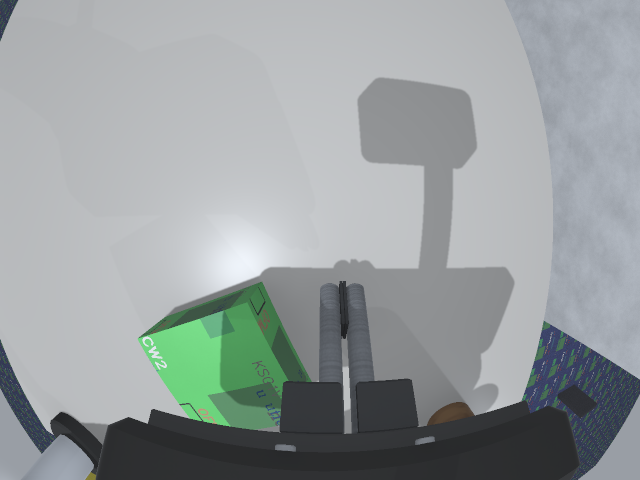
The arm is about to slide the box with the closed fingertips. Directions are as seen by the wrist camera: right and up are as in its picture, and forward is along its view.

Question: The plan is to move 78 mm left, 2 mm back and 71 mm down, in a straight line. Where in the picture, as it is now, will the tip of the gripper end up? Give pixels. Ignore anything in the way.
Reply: (190, 412)

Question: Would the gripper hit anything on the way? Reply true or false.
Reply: true

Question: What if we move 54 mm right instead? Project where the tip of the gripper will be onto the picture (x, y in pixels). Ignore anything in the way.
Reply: (455, 285)

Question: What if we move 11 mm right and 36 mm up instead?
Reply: (368, 204)
